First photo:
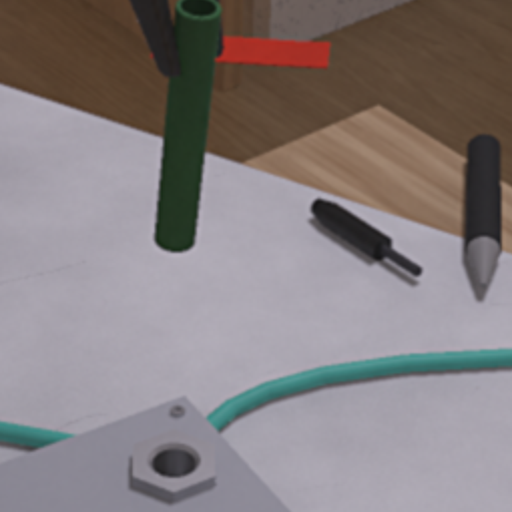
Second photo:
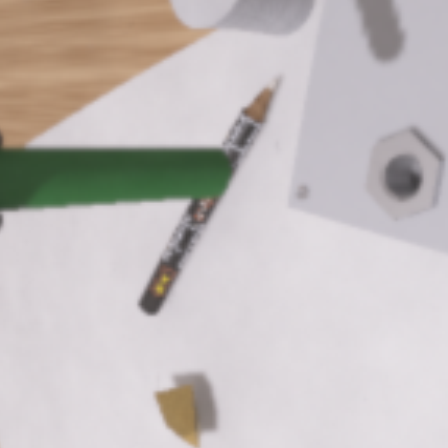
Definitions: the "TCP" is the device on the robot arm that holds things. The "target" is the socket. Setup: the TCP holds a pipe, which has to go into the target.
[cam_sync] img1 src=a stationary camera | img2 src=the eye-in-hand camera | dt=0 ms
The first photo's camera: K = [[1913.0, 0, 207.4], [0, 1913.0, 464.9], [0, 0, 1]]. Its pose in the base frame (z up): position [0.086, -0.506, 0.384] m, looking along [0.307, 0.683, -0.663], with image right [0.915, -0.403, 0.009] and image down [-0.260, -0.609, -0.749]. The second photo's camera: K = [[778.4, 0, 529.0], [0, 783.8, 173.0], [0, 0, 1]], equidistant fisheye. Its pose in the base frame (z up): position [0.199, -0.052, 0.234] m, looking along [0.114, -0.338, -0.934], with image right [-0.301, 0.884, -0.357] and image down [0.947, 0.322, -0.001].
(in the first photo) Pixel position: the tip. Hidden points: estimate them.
[174, 239]

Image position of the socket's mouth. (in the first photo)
[173, 460]

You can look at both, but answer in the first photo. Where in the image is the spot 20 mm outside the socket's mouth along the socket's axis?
[173, 402]

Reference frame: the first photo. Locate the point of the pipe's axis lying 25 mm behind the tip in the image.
[183, 154]

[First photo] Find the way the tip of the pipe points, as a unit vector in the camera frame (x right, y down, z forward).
[-0.09, 0.71, 0.70]

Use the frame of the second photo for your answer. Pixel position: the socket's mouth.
[400, 175]

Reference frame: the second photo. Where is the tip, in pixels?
[214, 172]

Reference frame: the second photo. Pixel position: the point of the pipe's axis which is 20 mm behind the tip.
[133, 174]

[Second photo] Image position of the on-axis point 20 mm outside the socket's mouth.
[361, 175]

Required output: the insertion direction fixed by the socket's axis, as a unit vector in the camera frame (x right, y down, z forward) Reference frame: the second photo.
[0.36, 0.00, 0.93]

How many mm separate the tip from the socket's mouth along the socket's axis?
71.8 mm

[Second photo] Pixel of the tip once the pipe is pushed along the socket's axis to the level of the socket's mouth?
[396, 172]

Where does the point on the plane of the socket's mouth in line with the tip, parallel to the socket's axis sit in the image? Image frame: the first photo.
[175, 464]

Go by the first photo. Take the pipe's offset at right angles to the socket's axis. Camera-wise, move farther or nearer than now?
Farther

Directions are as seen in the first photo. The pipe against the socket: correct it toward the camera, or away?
away

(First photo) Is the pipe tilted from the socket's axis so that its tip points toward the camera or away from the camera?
away

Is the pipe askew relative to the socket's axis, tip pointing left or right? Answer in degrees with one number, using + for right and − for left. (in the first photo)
-4.8

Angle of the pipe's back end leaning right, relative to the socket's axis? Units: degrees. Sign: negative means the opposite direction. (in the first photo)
4.8
